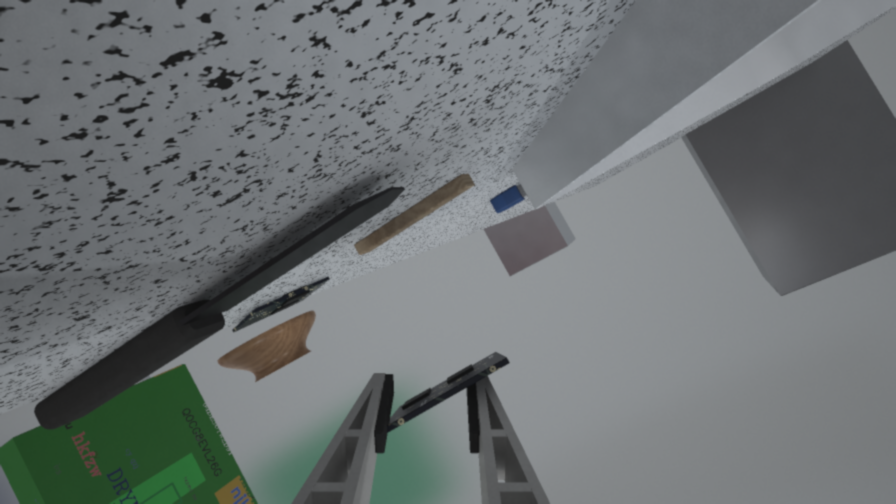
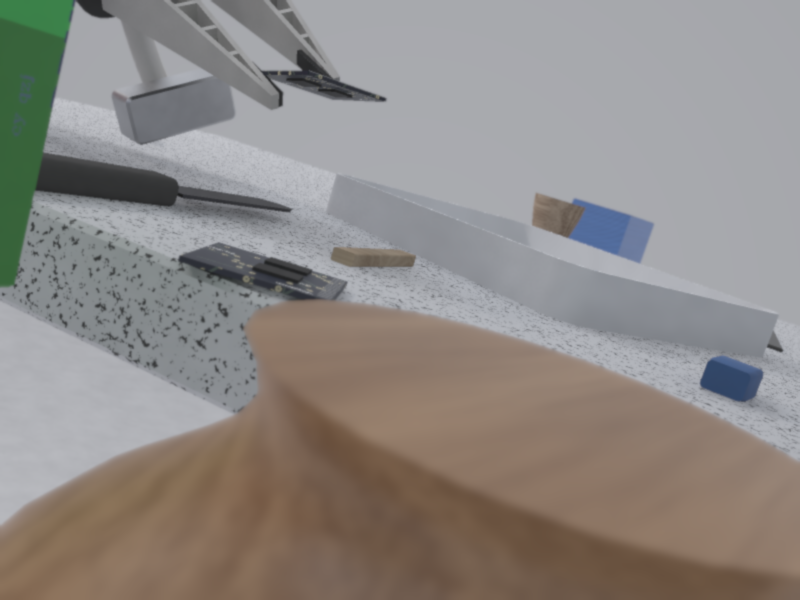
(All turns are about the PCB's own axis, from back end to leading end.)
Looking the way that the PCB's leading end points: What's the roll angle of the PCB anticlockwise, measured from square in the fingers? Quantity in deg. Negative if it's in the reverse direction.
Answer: 29
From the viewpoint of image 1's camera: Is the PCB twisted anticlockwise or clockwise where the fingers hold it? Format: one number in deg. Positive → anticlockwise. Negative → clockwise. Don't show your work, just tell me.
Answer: 29
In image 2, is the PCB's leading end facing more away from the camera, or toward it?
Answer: Toward
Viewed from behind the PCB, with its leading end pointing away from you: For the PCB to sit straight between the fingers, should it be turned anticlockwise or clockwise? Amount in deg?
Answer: 29° clockwise
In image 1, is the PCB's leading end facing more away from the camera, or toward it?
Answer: Away
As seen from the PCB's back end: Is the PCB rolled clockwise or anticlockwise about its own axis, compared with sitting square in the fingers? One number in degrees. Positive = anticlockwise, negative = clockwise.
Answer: 29
